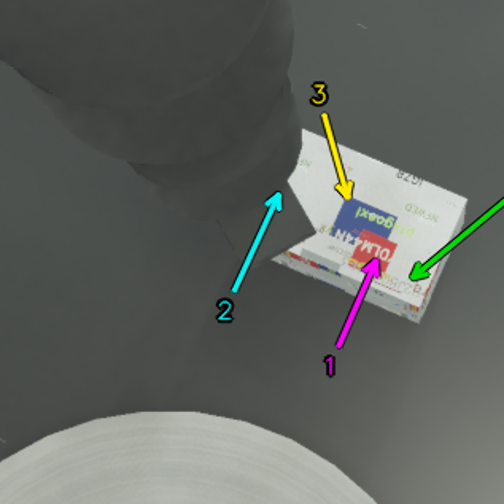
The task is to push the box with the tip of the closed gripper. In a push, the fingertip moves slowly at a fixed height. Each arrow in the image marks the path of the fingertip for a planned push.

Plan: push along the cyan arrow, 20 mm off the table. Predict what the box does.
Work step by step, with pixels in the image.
The push goes from (234, 290) to (278, 194).
In the image, it goes mostly up.
The center of mass is at (353, 225).
The push's line passes left of the center of mass.
Pushing up, left of the center of mass, turns it clockwise.
Answer: It slides, and turns clockwise by about 30° (seen from above).
